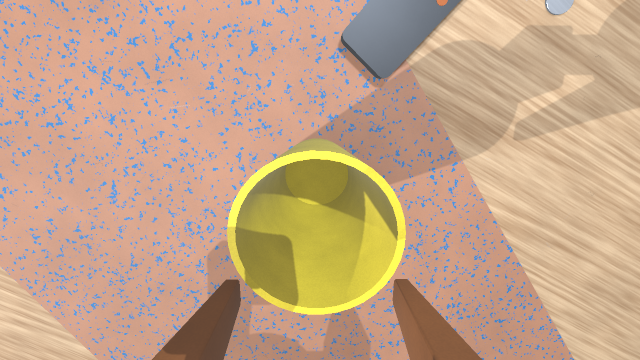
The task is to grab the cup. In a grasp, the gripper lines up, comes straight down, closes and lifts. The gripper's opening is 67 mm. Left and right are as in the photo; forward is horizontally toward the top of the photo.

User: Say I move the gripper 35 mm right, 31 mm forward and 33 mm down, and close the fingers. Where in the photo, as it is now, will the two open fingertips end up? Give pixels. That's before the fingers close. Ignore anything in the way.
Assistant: [320, 199] and [451, 199]

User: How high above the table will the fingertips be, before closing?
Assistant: 86 mm

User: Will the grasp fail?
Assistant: No.
